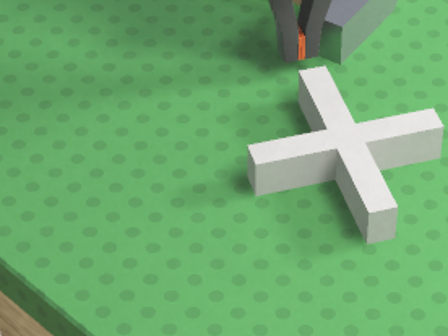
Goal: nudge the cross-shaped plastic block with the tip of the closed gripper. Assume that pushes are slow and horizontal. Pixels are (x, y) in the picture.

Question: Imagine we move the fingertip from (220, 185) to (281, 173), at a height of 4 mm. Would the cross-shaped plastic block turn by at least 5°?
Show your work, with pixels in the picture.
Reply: In the picture, it goes mostly right.
The center of mass is at (345, 151). Projected to the push's height, it's at (344, 161).
The push's line passes through the center of mass.
Pushing right, through the center of mass, slides it with almost no turn.
Answer: No.
